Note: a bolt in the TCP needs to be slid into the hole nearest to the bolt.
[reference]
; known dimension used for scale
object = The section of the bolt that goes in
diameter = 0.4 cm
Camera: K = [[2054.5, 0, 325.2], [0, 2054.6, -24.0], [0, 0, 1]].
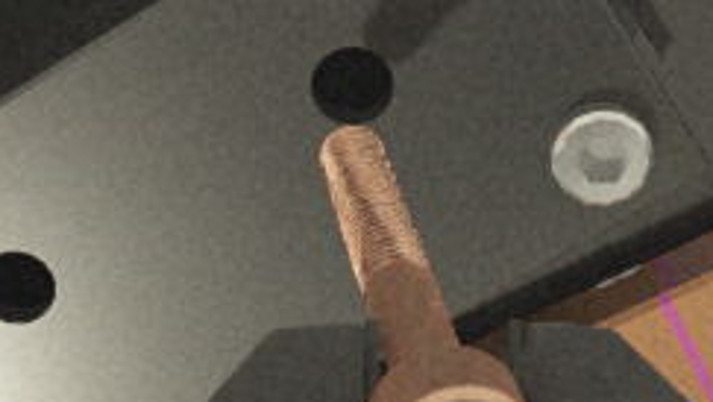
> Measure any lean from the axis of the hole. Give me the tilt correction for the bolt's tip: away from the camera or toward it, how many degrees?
Away from the camera, 5°
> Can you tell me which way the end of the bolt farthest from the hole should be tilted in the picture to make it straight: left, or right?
Left
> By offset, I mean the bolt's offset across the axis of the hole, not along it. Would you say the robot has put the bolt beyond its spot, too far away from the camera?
Yes
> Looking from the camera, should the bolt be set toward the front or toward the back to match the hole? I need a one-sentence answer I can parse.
It should be set toward the front.
